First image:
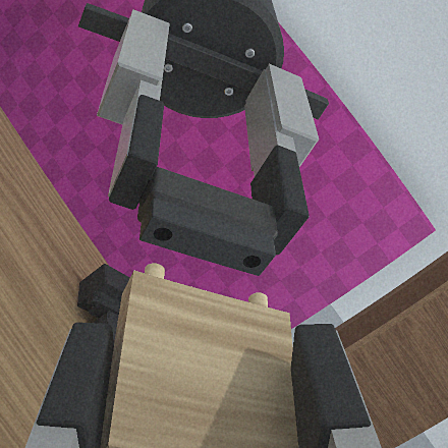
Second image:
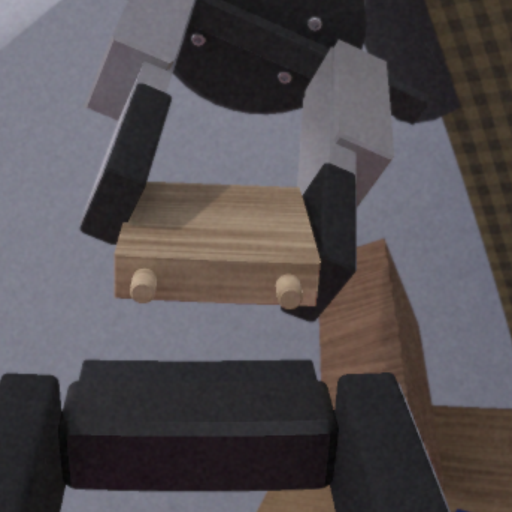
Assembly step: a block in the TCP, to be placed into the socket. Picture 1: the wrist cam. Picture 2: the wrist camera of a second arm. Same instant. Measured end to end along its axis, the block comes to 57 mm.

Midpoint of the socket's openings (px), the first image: (208, 248)
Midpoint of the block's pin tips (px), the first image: (207, 283)
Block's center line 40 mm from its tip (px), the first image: (203, 409)
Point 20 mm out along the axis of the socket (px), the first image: (208, 297)
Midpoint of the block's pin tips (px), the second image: (216, 296)
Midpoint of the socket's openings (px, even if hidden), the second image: (197, 386)
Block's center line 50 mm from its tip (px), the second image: (216, 211)
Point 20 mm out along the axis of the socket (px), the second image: (197, 335)
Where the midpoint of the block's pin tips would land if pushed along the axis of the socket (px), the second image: (219, 350)
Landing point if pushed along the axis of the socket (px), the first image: (207, 228)
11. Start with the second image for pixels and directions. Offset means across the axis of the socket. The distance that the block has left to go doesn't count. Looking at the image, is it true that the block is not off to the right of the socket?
No
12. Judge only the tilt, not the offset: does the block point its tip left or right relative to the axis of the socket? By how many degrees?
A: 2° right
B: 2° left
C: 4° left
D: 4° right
B
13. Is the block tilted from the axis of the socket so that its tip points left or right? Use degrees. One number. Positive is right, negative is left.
-2
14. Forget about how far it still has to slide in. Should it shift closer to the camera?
No
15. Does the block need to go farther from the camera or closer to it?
Farther from the camera, by 8.1 mm.
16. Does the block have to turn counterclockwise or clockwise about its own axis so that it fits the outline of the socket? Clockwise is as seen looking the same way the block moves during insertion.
Clockwise
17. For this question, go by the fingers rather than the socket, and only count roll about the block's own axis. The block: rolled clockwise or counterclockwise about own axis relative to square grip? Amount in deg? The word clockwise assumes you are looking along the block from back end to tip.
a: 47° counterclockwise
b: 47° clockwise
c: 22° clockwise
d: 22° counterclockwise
c
